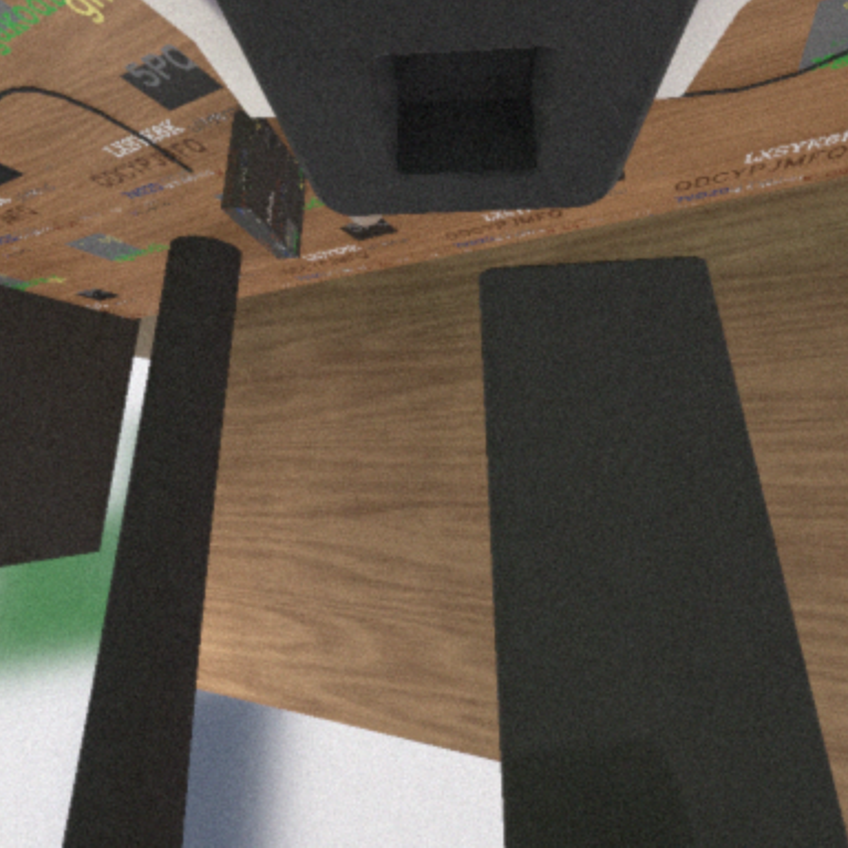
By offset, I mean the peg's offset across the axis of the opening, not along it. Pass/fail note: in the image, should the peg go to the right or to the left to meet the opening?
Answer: To the left

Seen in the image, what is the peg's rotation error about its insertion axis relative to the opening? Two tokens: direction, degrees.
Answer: anticlockwise 2

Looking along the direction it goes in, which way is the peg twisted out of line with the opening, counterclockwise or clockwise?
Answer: It's twisted 2° counterclockwise out of line.
